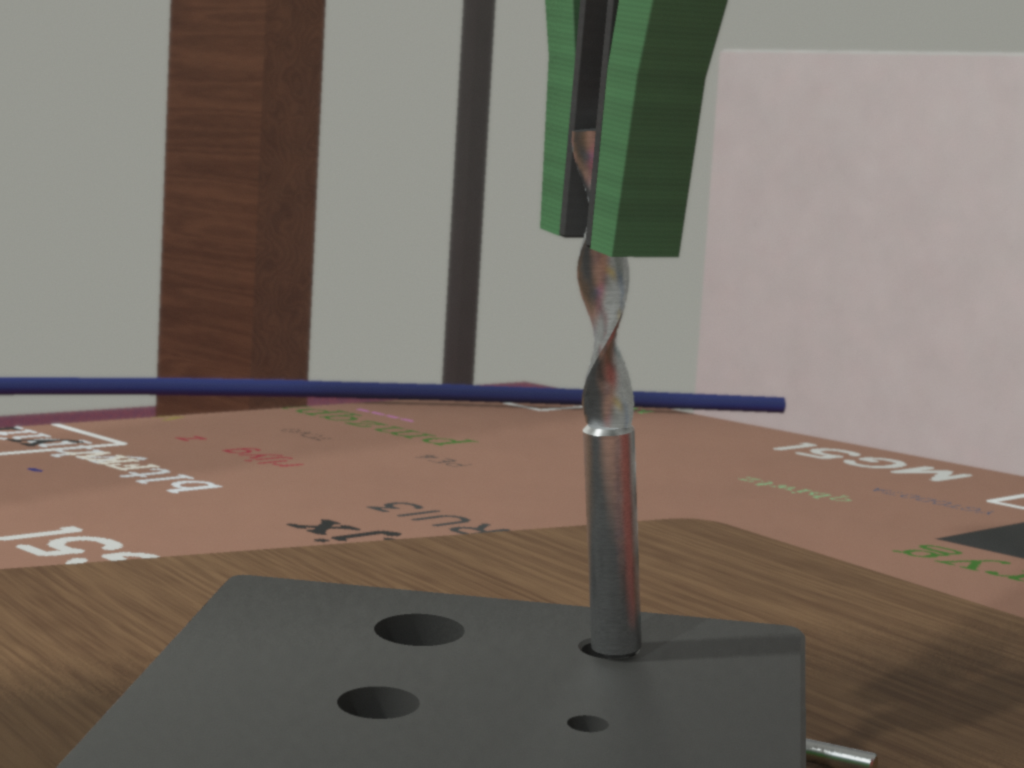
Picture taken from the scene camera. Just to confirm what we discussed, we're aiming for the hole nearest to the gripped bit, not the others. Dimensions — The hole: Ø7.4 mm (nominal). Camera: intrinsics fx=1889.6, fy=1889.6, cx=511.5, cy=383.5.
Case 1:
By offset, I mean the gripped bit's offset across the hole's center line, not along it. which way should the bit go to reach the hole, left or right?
left
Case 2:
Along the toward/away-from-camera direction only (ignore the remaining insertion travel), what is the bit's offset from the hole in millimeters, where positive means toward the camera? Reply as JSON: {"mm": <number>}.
{"mm": 1.9}
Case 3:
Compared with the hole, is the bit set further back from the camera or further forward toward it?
Further forward
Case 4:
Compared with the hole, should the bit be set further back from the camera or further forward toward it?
Further back
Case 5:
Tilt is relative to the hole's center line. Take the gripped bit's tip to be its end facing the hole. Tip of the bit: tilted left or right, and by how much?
Right by 5°
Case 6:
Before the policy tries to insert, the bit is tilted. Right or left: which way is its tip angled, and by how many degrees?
Right, 5 degrees
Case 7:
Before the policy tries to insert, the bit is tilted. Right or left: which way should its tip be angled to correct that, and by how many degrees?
Left, 5 degrees
